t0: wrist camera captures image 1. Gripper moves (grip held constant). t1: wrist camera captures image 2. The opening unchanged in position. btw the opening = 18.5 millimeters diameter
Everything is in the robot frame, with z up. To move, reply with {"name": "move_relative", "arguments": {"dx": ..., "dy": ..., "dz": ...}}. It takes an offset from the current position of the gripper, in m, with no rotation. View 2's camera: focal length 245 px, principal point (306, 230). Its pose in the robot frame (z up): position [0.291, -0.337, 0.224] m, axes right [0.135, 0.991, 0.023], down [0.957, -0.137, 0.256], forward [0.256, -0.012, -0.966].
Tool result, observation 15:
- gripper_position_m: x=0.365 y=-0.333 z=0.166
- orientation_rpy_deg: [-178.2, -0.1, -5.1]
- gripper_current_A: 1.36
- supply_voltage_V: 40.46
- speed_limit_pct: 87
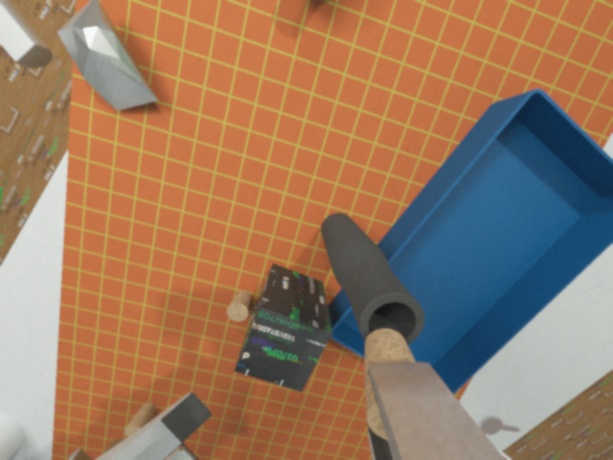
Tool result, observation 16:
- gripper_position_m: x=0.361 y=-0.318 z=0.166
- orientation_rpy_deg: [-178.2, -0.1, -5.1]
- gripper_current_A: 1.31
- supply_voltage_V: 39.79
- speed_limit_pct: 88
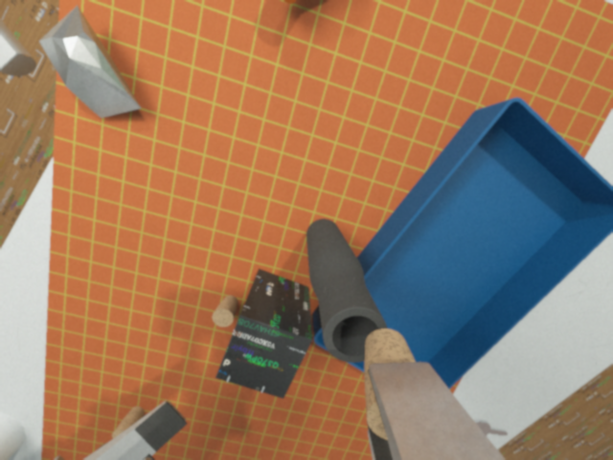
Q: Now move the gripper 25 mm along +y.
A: {"name": "move_relative", "arguments": {"dx": 0.000, "dy": 0.025, "dz": 0.000}}
